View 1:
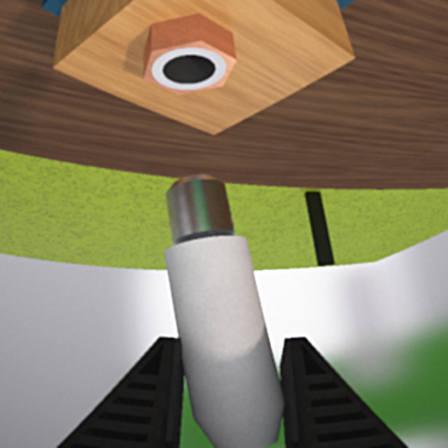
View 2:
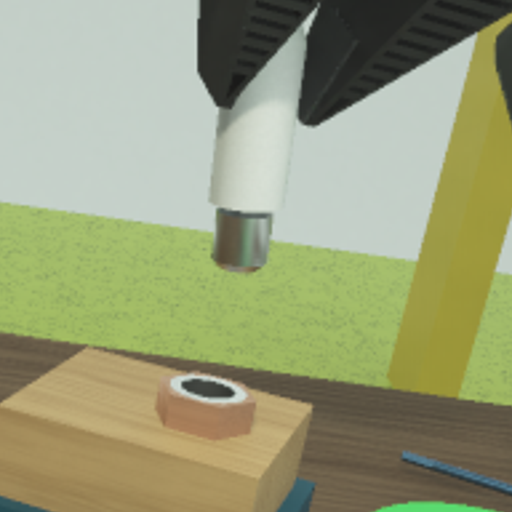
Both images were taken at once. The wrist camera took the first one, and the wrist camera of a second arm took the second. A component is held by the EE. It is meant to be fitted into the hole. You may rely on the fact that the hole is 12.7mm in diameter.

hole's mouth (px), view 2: (208, 389)
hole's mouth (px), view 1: (189, 70)
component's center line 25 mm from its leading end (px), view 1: (216, 302)
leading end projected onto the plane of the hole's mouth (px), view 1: (186, 67)
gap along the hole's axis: 2.9 cm
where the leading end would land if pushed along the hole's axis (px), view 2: (213, 390)

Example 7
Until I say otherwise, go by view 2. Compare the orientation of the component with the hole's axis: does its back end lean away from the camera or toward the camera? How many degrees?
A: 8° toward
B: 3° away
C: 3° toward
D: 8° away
C
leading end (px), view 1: (194, 182)
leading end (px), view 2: (238, 267)
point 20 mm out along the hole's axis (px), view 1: (194, 146)
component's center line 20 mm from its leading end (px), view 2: (249, 174)
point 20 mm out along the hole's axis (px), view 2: (225, 304)

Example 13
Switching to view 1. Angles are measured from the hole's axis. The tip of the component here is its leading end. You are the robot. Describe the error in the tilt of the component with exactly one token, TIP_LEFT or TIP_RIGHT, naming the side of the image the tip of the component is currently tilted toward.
TIP_LEFT

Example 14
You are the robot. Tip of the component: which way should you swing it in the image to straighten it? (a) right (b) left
a
